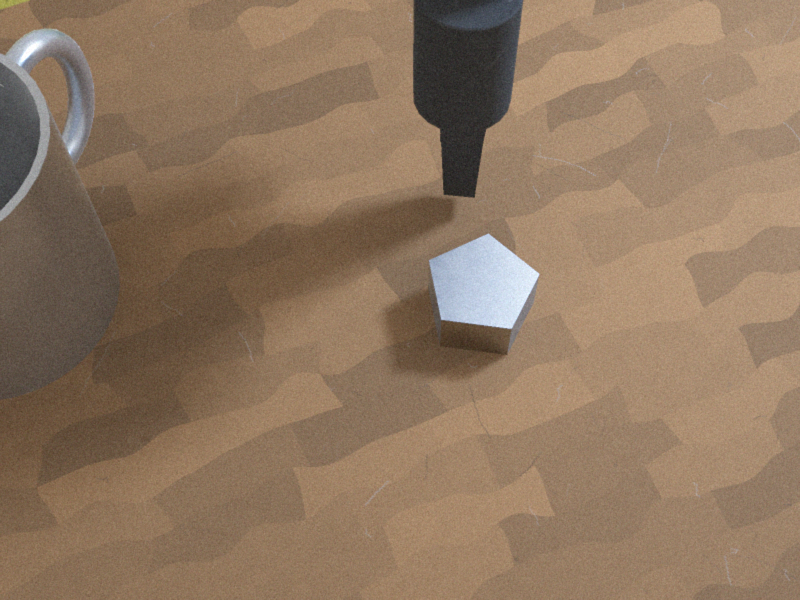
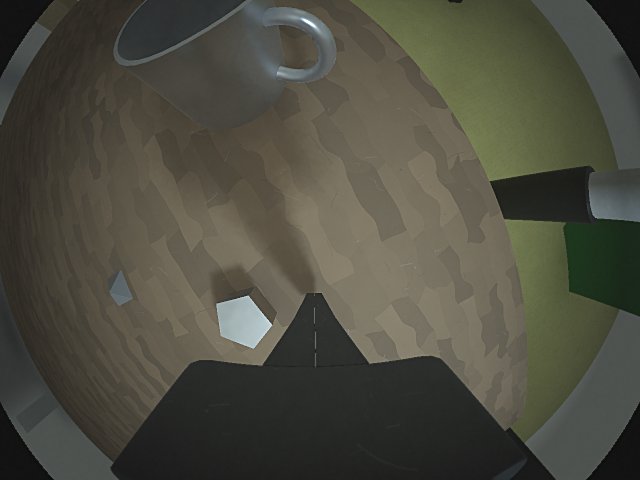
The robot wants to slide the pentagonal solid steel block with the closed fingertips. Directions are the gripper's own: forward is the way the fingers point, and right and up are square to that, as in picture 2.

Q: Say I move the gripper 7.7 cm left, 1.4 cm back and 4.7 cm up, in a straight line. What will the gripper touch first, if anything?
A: Nothing

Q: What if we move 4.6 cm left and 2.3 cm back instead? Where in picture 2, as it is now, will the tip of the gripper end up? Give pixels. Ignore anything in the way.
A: (239, 313)

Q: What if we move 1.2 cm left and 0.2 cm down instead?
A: (296, 303)

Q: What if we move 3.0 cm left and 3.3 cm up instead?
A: (268, 254)
